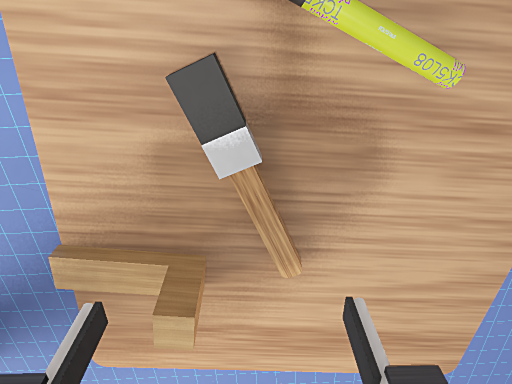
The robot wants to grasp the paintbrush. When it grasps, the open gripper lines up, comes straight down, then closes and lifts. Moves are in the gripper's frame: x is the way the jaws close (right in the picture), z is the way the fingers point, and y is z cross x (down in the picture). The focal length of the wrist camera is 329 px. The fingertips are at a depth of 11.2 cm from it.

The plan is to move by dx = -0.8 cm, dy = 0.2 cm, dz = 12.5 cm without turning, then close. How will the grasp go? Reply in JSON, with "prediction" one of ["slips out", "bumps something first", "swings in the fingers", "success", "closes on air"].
{"prediction": "success"}

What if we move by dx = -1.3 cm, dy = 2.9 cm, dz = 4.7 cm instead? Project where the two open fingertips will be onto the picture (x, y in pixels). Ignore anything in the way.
(128, 278) and (287, 275)

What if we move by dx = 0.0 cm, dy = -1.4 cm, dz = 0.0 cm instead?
(96, 280) and (348, 275)
